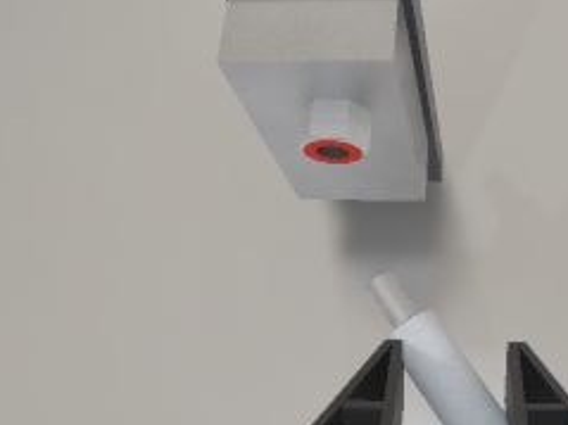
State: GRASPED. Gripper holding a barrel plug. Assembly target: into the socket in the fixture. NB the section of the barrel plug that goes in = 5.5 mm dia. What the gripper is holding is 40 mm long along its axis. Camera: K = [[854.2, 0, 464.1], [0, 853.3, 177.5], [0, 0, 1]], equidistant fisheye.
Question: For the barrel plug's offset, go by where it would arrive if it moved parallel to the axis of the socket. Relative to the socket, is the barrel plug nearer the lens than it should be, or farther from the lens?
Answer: Farther
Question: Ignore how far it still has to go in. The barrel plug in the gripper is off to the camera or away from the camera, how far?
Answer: Away from the camera, 7 mm.
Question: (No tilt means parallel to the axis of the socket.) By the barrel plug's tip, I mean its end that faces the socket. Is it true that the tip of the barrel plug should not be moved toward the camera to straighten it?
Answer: No
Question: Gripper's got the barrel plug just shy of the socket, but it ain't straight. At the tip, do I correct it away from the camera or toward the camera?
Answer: Toward
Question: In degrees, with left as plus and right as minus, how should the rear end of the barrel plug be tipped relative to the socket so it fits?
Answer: +35°
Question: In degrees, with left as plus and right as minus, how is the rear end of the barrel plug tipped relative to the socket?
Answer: -35°
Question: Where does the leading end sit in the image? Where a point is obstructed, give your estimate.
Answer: (376, 277)
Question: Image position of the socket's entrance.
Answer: (332, 152)
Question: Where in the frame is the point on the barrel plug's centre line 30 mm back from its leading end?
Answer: (472, 416)
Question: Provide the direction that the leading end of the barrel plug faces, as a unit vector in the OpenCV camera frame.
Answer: [-0.56, -0.75, 0.36]
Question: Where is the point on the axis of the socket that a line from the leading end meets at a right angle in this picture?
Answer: (322, 263)
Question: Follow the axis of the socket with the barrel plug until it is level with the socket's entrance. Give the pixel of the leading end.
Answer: (383, 171)
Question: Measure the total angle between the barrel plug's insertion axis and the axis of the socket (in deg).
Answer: 36 degrees
